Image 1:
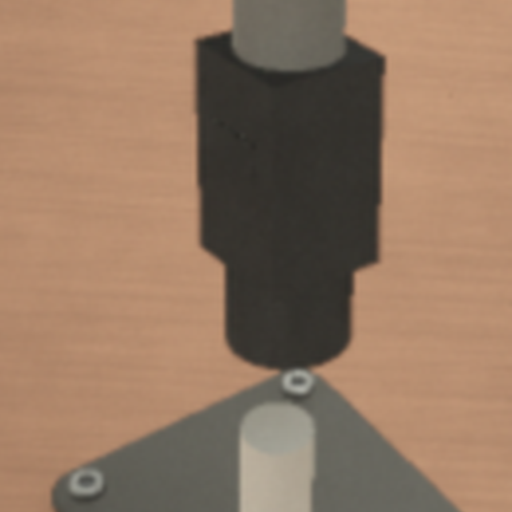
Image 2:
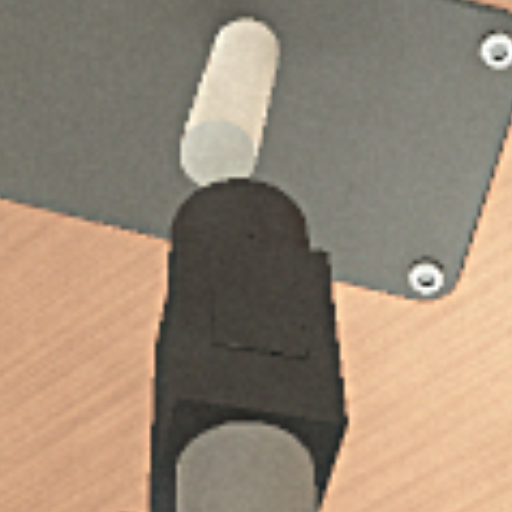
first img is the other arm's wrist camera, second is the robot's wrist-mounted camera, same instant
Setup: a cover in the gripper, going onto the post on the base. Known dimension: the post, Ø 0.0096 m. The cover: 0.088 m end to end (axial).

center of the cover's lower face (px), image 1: [289, 336]
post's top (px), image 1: [277, 428]
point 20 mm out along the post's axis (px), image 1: [280, 312]
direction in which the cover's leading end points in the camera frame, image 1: [-0.06, 0.89, 0.46]
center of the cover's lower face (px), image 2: [239, 236]
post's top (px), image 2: [217, 155]
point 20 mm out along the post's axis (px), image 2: [197, 231]
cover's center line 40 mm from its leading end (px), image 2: [245, 465]
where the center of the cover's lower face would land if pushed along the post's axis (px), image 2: [247, 198]
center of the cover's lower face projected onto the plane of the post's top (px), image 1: [287, 392]
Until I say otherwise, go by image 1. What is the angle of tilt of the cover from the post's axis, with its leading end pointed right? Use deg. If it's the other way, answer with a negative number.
1
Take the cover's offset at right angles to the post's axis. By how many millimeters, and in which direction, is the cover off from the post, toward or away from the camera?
6.8 mm away from the camera
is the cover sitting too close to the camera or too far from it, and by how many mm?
too far from the camera, 6.8 mm
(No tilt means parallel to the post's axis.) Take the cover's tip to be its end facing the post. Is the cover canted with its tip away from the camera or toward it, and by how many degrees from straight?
Tip toward the camera, 8°
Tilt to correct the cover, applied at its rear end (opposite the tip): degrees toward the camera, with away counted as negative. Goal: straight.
8°
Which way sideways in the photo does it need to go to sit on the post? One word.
left
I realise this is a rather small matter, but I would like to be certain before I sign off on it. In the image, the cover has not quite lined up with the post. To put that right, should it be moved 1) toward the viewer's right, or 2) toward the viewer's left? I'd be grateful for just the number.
2
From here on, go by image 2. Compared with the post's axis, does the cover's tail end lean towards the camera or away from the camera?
away
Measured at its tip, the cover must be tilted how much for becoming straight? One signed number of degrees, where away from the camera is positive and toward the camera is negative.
+4°
